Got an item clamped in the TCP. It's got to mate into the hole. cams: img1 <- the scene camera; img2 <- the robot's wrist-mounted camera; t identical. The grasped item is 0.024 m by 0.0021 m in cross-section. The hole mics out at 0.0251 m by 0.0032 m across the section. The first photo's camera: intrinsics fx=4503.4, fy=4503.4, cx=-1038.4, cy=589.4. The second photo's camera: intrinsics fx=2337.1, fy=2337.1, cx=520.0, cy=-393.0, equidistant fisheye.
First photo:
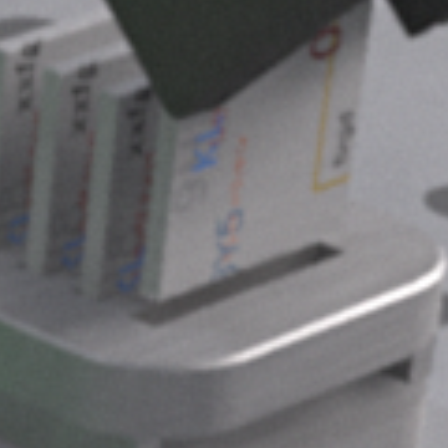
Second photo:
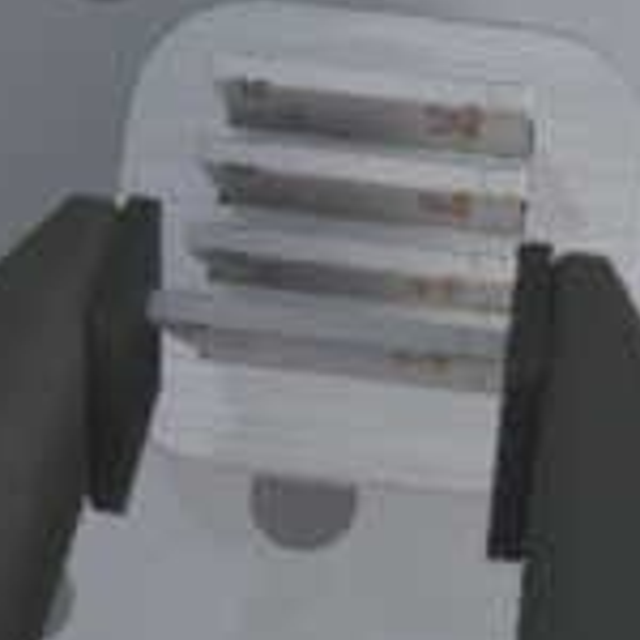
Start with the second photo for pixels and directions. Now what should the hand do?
It's lined up and straight, so guide it straight in.
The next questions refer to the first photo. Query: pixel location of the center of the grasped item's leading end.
(242,262)
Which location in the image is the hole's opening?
(238,283)
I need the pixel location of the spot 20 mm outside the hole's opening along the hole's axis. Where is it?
(263,73)
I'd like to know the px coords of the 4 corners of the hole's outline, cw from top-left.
(127,315), (318,240), (346,252), (154,327)
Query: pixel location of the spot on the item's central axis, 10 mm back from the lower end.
(255,158)
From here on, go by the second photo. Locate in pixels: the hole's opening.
(353,359)
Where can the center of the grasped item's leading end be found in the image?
(352,359)
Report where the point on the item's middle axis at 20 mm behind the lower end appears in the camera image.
(337,340)
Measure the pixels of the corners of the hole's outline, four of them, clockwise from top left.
(201,321), (510,357), (506,395), (197,359)
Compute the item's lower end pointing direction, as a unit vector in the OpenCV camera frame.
[-0.01, 0.38, 0.92]
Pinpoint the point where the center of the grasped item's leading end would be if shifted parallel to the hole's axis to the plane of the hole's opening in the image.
(354,361)
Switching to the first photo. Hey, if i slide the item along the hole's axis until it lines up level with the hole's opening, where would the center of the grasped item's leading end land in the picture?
(240,283)
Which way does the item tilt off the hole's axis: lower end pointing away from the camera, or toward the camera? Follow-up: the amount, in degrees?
0 degrees
